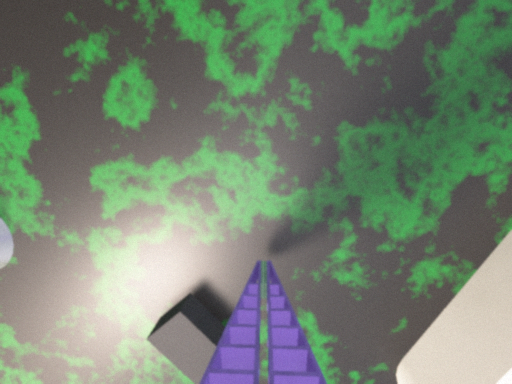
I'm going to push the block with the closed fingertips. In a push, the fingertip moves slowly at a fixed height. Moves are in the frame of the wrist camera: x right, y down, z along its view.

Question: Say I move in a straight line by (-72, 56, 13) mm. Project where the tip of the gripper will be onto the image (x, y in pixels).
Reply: (178, 327)

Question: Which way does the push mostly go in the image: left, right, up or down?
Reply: left

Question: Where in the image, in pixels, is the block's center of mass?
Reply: (198, 342)

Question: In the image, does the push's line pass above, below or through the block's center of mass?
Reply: Above it

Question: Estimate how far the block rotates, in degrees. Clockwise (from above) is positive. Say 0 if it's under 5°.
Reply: -35
